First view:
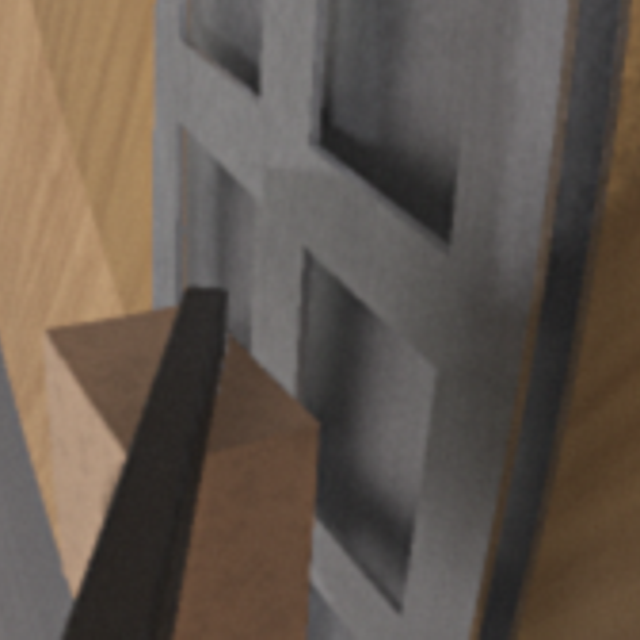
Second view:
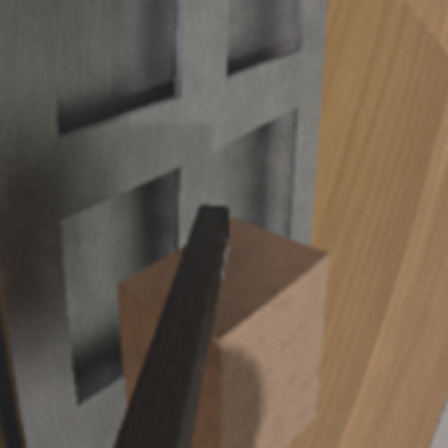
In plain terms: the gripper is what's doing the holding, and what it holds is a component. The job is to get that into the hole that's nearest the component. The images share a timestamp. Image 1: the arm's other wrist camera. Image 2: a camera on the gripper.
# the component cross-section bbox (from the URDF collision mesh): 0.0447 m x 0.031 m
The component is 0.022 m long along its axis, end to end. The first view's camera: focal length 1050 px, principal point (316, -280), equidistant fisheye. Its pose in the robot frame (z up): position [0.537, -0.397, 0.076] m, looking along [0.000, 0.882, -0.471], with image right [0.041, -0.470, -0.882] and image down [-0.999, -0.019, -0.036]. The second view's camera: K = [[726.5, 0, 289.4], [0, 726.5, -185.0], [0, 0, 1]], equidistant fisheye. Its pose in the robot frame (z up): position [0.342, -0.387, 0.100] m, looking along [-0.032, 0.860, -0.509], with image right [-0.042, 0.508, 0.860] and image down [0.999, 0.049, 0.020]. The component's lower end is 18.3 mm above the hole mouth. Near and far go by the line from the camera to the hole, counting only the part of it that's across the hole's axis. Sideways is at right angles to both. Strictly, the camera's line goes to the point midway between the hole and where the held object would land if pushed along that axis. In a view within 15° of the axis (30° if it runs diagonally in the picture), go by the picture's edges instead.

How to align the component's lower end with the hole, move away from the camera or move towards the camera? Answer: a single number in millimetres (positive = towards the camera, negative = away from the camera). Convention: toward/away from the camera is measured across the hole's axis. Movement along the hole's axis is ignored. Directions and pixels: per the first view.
-4.6
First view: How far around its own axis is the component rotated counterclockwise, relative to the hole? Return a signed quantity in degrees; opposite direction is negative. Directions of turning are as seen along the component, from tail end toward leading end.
2
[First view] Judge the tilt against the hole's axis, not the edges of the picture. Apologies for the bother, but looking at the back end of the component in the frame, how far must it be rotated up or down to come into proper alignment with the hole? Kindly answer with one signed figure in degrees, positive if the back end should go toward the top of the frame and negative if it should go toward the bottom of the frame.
+2°
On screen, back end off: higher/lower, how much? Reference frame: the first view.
Lower, 2°
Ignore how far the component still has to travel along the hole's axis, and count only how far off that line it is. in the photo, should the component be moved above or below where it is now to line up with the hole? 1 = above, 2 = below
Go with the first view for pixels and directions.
1
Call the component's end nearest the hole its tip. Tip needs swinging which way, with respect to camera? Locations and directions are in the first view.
Toward the camera.
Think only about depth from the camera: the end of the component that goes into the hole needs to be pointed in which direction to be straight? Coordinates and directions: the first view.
Toward the camera
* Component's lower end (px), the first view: (251, 489)
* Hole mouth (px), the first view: (351, 436)
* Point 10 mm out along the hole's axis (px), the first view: (288, 455)
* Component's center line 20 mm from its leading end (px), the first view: (107, 527)
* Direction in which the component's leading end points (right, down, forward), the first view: [0.85, 0.04, 0.52]
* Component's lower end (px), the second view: (180, 338)
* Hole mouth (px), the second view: (127, 289)
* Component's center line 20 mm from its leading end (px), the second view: (267, 382)
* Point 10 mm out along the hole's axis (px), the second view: (165, 307)
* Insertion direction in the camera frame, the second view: [-0.86, -0.02, 0.51]
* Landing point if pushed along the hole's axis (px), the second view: (109, 303)
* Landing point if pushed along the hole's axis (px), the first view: (372, 454)
